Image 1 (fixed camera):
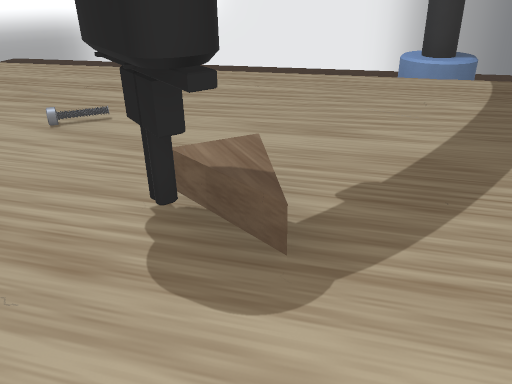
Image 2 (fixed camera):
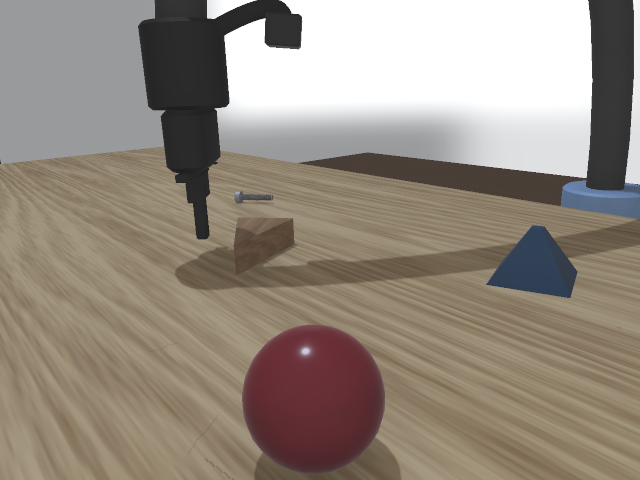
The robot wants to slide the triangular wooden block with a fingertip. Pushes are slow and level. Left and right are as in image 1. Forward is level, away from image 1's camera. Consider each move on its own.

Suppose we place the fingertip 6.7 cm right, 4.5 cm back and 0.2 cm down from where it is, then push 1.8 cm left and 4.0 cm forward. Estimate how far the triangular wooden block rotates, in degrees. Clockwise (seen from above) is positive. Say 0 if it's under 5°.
0

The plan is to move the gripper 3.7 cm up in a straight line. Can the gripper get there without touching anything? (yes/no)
yes

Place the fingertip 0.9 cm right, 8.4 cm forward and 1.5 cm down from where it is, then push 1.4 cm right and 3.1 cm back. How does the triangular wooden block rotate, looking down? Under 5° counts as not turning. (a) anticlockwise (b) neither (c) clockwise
b

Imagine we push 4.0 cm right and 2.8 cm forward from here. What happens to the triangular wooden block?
It slides, and turns counterclockwise by about 25° (seen from above).

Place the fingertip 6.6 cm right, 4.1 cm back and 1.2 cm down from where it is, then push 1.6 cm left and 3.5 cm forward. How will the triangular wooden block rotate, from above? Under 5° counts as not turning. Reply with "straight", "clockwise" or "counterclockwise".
straight
